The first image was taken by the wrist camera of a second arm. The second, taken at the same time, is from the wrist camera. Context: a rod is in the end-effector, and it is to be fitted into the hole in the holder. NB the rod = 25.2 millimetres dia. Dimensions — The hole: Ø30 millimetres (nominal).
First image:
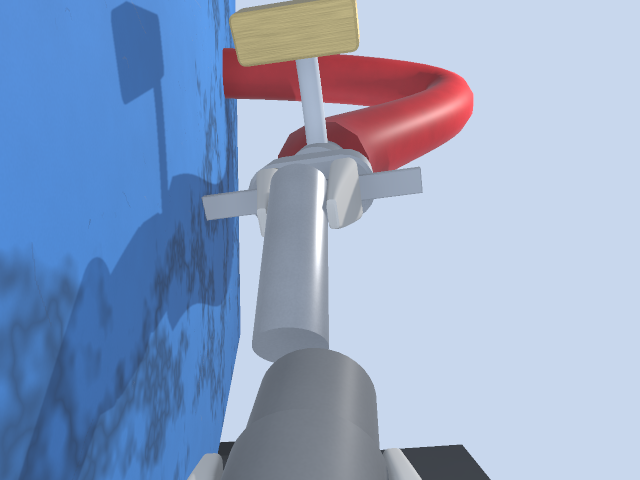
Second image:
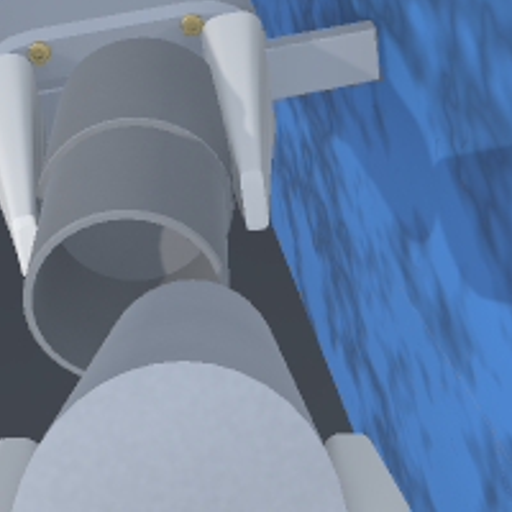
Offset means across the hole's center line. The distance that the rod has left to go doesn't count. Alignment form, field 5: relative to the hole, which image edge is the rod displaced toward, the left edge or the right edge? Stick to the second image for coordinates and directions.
Right edge
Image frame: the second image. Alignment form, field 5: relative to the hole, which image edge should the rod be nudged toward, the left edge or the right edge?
Left edge
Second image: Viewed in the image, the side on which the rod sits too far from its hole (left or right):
Right
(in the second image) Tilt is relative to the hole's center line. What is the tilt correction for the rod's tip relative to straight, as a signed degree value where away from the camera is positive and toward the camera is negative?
-31°
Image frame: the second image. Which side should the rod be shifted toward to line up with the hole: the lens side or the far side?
the far side
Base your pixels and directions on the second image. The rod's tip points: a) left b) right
b
